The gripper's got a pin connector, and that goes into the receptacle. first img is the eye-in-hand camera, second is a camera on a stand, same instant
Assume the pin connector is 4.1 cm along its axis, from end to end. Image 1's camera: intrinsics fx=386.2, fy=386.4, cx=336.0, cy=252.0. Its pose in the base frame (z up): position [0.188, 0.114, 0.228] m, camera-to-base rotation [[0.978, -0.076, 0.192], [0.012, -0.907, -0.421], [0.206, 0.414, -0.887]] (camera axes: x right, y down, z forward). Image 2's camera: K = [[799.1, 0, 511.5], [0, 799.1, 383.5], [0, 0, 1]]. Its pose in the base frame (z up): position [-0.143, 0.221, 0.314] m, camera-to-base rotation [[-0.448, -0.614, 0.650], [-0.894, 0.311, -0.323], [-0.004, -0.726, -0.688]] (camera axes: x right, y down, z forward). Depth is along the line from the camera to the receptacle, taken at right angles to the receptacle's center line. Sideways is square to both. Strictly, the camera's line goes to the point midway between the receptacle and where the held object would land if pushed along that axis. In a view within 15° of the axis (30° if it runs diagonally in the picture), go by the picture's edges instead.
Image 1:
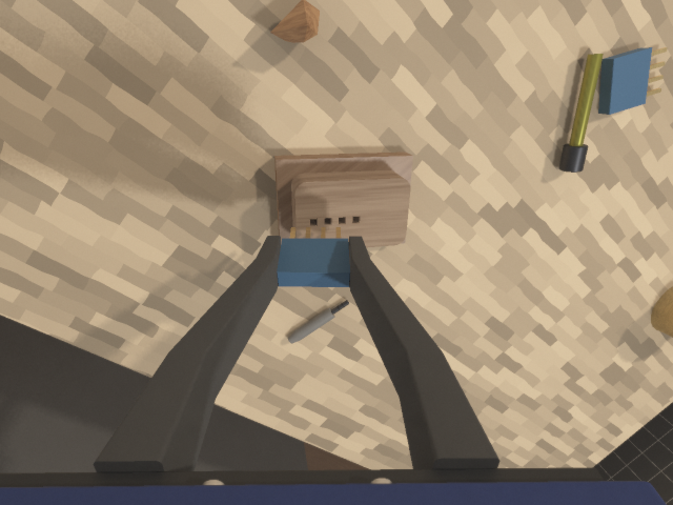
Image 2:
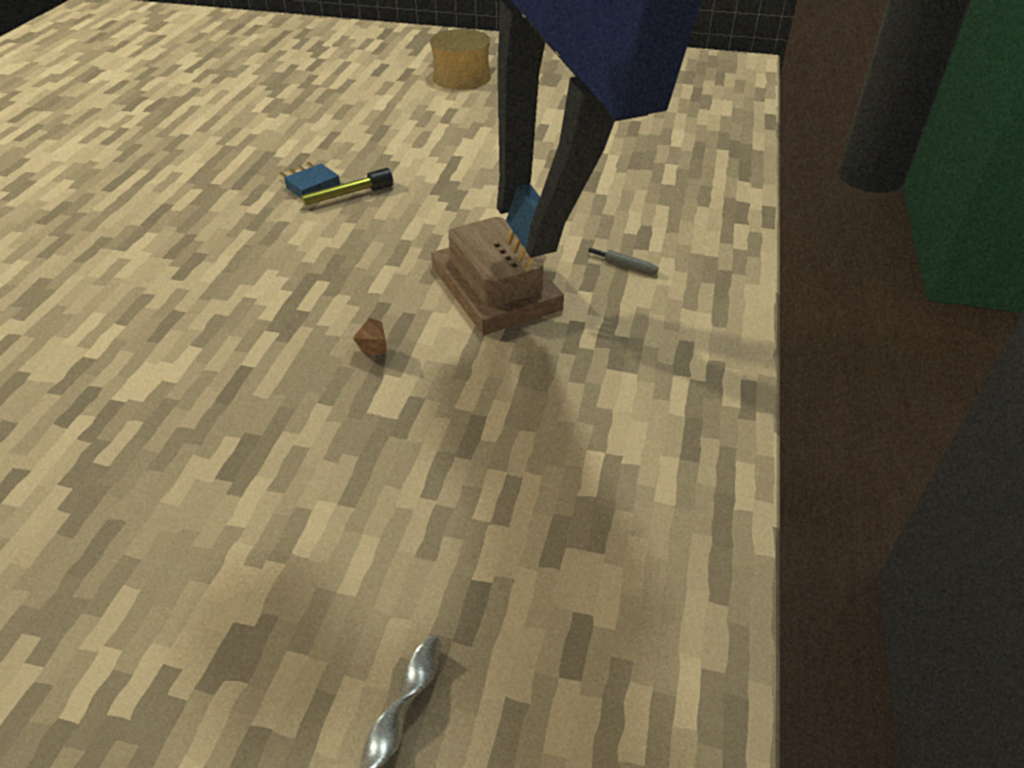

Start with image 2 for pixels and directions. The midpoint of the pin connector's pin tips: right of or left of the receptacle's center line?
Right
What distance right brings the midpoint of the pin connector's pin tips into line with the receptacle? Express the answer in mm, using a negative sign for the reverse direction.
-6.7
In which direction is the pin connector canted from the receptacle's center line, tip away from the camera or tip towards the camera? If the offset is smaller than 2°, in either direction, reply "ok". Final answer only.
Away
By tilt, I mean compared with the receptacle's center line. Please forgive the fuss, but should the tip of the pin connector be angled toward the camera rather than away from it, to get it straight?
Yes
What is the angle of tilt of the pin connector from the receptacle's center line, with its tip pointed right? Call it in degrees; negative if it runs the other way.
-17
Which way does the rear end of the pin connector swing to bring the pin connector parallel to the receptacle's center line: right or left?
Left
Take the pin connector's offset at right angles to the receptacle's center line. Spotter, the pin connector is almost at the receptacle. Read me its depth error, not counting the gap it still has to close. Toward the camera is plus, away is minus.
+9.5 mm
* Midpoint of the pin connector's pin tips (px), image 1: (315, 229)
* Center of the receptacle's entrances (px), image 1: (334, 221)
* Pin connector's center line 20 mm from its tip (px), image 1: (314, 252)
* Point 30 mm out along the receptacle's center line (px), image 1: (347, 242)
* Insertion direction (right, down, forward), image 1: [-0.21, -0.41, 0.89]
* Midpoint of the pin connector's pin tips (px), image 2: (517, 256)
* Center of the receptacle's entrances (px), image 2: (506, 254)
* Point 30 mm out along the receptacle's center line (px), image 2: (505, 212)
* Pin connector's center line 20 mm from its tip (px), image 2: (526, 230)
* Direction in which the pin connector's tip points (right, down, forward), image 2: [-0.29, 0.66, 0.70]
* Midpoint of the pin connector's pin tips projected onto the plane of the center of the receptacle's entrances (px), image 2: (517, 263)
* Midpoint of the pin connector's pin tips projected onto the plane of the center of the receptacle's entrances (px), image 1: (314, 225)
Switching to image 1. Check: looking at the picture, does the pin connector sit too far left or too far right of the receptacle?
Too far left
